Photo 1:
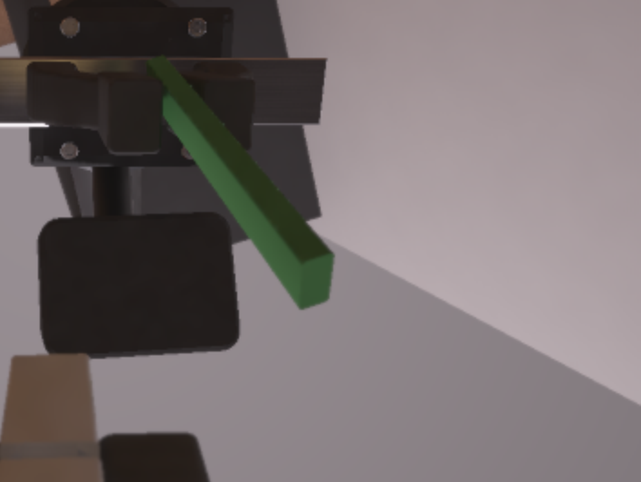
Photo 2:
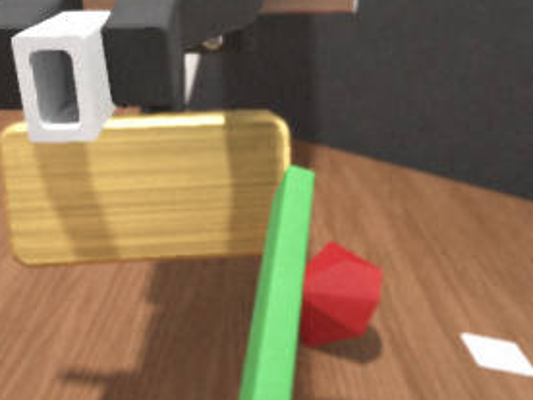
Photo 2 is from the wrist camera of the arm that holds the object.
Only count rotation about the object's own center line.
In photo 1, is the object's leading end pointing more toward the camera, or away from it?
toward
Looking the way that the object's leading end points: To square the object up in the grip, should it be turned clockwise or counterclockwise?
counterclockwise
